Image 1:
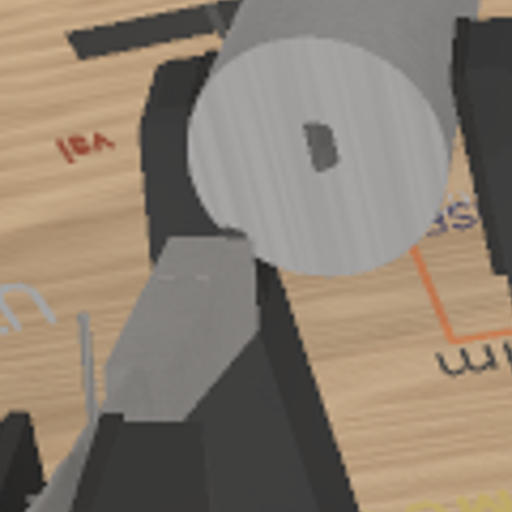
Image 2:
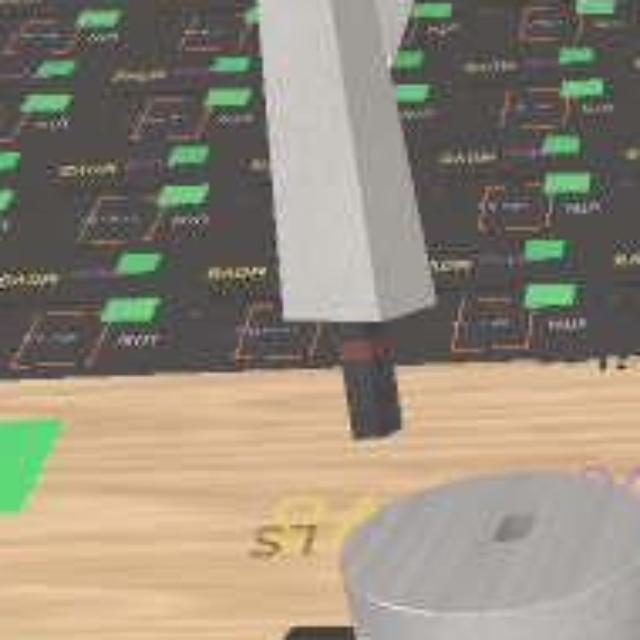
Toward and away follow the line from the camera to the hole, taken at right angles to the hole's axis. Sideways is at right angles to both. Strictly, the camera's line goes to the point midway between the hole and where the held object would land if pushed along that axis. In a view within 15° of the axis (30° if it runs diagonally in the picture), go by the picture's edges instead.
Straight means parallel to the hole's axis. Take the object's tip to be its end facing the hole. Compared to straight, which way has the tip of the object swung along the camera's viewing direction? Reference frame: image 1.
Away from the camera
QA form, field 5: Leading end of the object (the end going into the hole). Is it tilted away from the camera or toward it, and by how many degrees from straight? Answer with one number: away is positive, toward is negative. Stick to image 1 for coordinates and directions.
9°
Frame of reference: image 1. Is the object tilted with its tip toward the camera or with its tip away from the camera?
It's tilted 9° with its tip away from the camera.
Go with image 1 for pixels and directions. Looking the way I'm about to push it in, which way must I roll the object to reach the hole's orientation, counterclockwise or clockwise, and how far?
Counterclockwise, 9°.
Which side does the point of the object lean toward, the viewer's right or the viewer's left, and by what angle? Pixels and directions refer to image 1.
The viewer's right, 5°
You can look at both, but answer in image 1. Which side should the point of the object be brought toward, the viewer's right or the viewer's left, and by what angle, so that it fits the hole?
The viewer's left, 5°
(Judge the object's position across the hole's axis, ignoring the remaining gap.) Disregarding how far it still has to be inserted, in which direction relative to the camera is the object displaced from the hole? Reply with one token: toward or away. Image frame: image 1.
away
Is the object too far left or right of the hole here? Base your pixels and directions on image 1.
left
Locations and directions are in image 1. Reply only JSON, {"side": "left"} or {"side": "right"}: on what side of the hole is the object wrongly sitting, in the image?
{"side": "left"}
